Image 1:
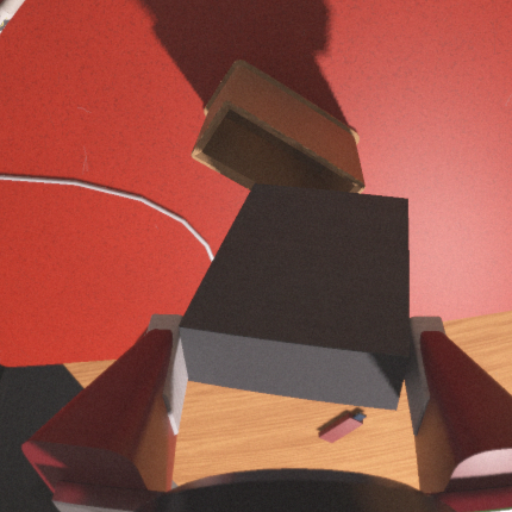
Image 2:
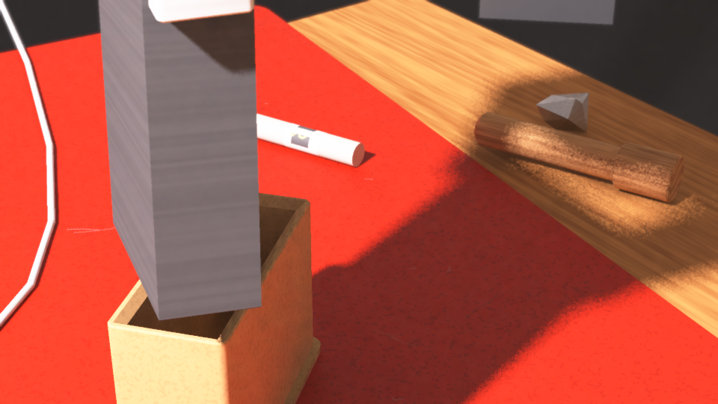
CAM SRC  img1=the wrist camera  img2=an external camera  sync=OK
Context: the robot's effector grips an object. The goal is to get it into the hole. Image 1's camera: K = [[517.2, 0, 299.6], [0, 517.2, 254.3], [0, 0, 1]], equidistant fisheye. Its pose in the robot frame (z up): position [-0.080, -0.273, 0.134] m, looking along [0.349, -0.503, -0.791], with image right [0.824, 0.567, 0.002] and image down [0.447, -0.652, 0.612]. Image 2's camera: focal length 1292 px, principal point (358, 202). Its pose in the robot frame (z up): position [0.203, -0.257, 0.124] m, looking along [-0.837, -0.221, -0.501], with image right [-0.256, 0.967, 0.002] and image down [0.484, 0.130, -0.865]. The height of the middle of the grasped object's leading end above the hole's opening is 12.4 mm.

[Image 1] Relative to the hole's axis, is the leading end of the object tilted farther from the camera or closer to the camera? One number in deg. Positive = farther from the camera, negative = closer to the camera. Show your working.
If it were straight, the object would be seen about 33° from end-on
It's seen about 30° from end-on
Its back end leans 33 - 30 = 3° closer to the camera, so its leading end points farther from the camera
Final answer: 3

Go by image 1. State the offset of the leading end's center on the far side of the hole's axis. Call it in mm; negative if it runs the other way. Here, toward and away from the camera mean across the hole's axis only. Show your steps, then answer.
Image 1: leading end at (329, 214), hole at (279, 170)
Image 2: leading end at (181, 262), hole at (216, 257)
Let g be the gap along the axis, d the offset away from image 1's camera, and s the offset to the right in image 1
s ≈ 18.3 mm
In image 1 it looks 14.8 mm out along the axis: 0.48 g + 0.87 d - 0.09 s = 14.8
In image 2 it looks -0.6 mm out along the axis: 0.85 g - 0.12 d - 0.52 s = -0.6
Solving: g = 12.2 mm, d = 12.2 mm
Final answer: 12.2

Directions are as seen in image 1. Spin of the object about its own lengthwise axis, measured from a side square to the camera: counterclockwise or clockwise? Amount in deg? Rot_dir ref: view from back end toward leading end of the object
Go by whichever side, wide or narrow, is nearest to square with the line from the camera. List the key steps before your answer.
Across its leading end, its midline runs from (255, 207) to (404, 222)
Square to the camera, that would run from (255, 196) to (402, 232)
So it's rolled about 9° counterclockwise
Final answer: 9 degrees counterclockwise

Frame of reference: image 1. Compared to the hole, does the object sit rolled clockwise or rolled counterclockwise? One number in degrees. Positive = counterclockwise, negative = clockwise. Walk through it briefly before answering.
Across its leading end, its midline runs from (255, 207) to (404, 222)
Matched to the hole, that would run from (267, 170) to (387, 256)
So it's rolled about 34° counterclockwise
Final answer: 34

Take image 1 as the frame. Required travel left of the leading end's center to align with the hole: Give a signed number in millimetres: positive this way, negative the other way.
18.3

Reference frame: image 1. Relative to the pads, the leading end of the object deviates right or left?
right
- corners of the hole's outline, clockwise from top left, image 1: (229, 110), (355, 187), (323, 224), (200, 154)
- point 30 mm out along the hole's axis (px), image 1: (276, 214)
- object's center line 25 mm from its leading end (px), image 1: (320, 251)
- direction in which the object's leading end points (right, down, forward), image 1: [0.17, -0.55, 0.82]
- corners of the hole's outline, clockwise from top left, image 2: (216, 193), (295, 203), (216, 333), (124, 318)
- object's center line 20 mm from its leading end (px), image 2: (177, 173)
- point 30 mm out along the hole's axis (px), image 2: (209, 142)
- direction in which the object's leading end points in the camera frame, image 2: [0.00, 0.94, 0.34]
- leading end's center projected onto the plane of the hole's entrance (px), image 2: (185, 309)
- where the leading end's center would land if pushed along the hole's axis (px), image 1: (327, 197)
